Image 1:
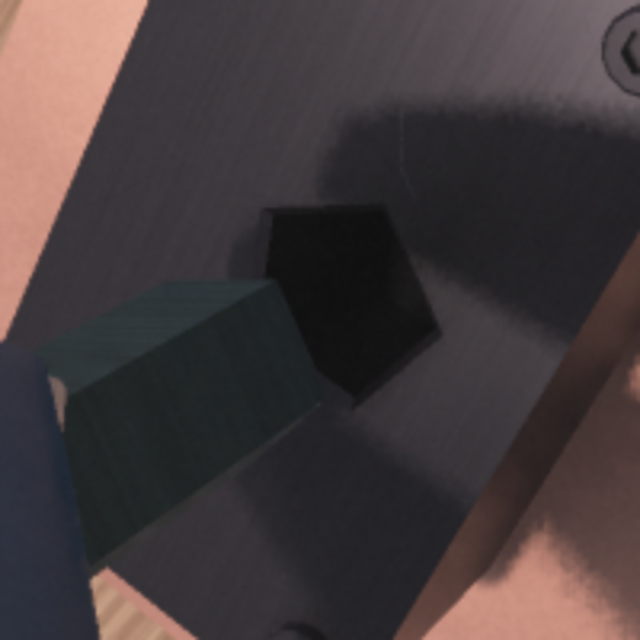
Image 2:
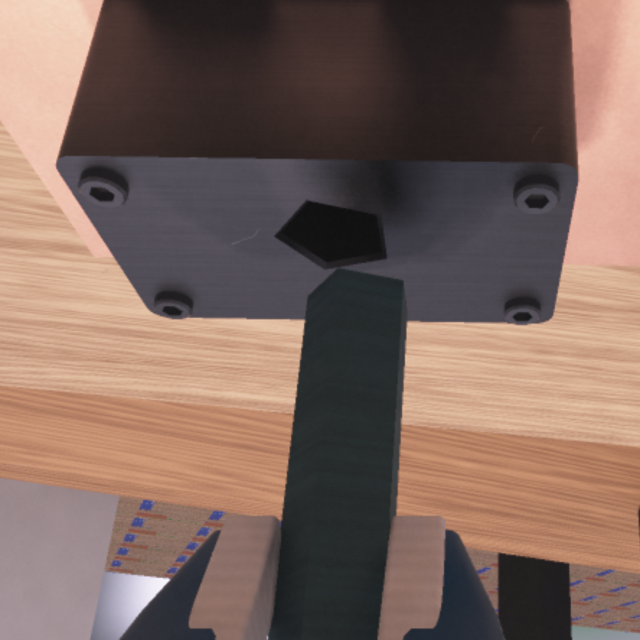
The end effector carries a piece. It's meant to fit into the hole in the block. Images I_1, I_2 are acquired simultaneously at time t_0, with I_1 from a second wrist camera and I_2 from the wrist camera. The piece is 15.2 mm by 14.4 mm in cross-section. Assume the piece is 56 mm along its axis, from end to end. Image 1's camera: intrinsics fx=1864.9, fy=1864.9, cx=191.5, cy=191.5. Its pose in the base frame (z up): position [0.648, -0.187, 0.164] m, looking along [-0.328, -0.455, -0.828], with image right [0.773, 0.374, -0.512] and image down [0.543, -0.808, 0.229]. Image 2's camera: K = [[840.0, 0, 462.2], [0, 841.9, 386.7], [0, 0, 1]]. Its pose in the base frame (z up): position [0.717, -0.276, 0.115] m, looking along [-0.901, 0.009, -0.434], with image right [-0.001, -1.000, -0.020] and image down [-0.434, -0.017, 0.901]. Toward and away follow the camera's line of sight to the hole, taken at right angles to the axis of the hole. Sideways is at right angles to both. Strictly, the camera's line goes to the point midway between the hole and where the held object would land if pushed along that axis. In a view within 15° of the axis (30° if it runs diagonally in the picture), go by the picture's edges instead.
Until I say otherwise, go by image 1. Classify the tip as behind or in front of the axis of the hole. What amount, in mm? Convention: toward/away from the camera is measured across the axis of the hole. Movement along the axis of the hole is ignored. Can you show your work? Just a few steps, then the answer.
Image 1: tip at x=233, y=363, hole at x=334, y=299
Image 2: tip at x=361, y=297, hole at x=334, y=237
Let g be the gap along the axis, d the offset away from image 1's camera, and s the offset downward in image 1
s ≈ 0.1 mm
In image 1 it looks 8.9 mm out along the axis: 0.53 g + 0.85 d = 8.9
In image 2 it looks 8.1 mm out along the axis: 0.82 g + 0.15 d - 0.56 s = 8.1
Solving: g = 9.1 mm, d = 4.8 mm
Answer: 4.8 mm behind

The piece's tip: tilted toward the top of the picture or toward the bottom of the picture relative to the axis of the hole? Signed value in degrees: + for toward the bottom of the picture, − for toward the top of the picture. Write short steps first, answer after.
Tip at x=233, y=363
20 mm back along its center line: x=83, y=456
If it were straight, that would be at x=83, y=456
The difference has a component of 0.0 px toward the top of the picture
At about 15.31 px/mm, that's 0.0 / 15.31 = 0.0 mm
Its back end leans asin(0.0 / 20) = 0° that way
Answer: 0
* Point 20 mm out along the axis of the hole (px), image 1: x=203, y=380
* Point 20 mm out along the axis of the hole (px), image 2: x=322, y=355
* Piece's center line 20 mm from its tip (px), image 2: x=351, y=422
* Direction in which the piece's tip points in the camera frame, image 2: [0.02, -0.90, 0.43]
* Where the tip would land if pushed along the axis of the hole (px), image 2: x=366, y=246
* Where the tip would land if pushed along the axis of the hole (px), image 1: x=290, y=328
